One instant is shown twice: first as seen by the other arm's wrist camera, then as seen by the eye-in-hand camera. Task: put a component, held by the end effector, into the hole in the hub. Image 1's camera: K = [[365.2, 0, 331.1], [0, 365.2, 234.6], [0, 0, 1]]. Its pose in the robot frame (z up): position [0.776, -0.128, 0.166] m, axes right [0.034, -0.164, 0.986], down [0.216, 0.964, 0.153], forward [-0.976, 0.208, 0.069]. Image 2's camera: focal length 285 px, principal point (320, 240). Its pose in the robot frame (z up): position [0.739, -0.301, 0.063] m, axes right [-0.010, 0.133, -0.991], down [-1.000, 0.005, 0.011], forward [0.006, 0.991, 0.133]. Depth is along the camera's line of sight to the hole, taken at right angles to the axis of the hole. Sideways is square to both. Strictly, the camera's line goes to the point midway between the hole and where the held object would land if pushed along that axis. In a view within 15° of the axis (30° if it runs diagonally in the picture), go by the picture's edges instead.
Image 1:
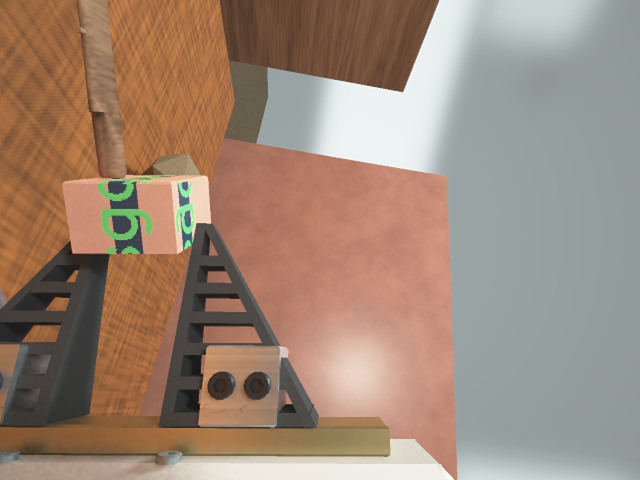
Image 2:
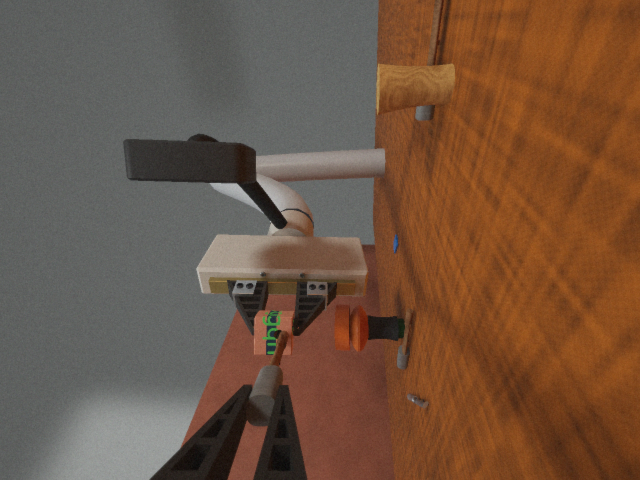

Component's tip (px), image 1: (113, 177)
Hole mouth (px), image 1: (127, 178)
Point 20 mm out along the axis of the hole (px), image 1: (118, 98)
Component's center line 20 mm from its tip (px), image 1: (104, 97)
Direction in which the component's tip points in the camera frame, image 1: [-0.01, 0.98, 0.22]
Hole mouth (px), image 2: (279, 334)
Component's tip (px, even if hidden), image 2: (284, 334)
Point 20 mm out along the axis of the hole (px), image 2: (275, 345)
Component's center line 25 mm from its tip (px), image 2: (280, 348)
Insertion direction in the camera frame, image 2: [-0.02, 0.01, 1.00]
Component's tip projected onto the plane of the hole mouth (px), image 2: (284, 334)
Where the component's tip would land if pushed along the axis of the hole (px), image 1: (113, 178)

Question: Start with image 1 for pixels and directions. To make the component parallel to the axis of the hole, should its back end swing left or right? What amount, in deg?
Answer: 0 degrees

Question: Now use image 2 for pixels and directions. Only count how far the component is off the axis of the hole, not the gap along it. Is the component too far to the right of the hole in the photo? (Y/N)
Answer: Y

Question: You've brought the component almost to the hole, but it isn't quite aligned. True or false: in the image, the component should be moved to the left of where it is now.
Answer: True

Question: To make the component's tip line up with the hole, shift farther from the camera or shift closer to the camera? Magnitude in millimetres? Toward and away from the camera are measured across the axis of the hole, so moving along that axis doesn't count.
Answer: 1.2 mm farther

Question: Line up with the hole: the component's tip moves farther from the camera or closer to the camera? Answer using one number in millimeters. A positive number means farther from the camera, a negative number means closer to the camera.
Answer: 1.2
